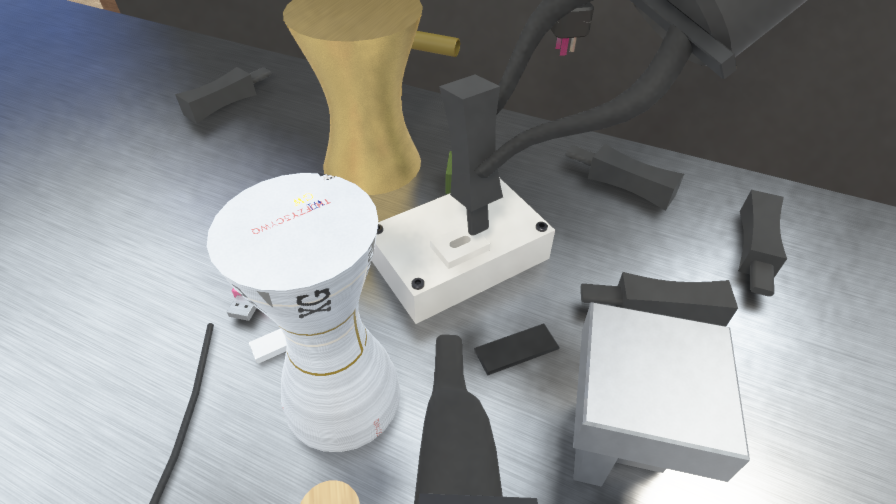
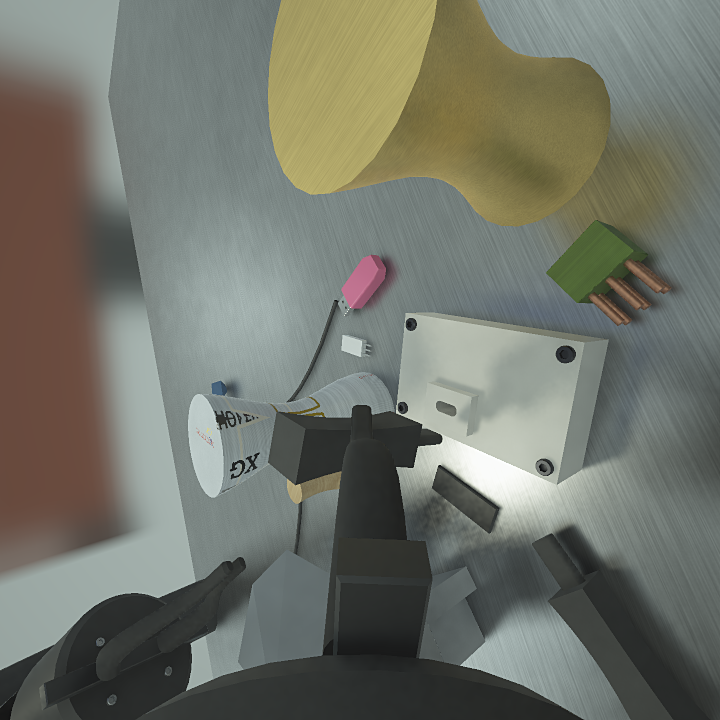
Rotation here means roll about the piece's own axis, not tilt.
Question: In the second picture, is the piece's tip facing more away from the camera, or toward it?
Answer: Away
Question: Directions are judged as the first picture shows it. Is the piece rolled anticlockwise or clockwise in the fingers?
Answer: Anticlockwise
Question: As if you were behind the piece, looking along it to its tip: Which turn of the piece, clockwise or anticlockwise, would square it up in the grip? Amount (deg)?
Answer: Clockwise, 8.6°
